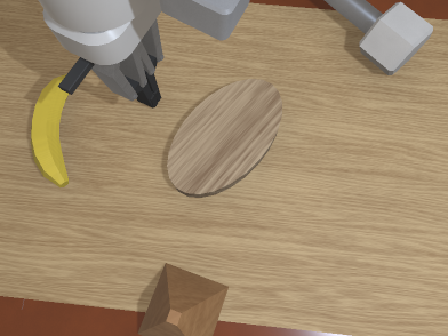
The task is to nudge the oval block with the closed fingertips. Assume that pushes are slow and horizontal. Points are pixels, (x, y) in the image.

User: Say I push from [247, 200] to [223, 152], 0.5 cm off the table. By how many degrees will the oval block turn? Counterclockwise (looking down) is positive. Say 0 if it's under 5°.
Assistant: -13
